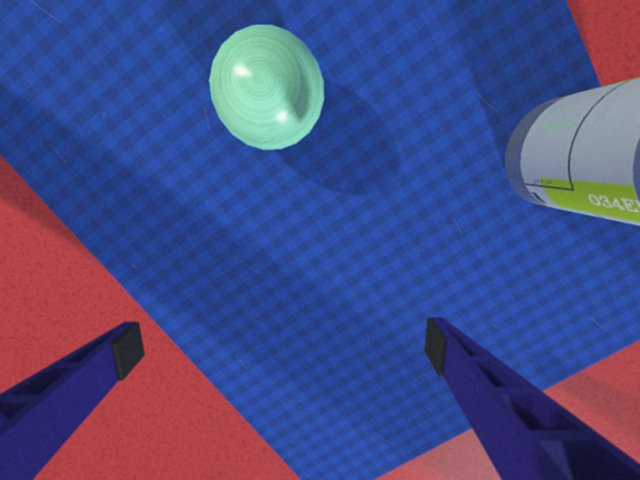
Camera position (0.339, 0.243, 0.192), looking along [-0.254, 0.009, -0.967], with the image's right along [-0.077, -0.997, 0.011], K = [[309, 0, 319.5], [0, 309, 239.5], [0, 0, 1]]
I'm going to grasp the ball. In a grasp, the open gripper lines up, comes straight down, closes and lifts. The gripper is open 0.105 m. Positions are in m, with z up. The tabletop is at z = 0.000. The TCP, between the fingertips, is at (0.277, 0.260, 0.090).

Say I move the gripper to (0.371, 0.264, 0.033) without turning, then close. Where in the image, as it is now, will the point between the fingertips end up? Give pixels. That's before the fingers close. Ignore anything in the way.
(265, 94)

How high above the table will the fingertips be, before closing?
0.033 m

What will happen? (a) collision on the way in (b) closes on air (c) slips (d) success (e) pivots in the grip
d
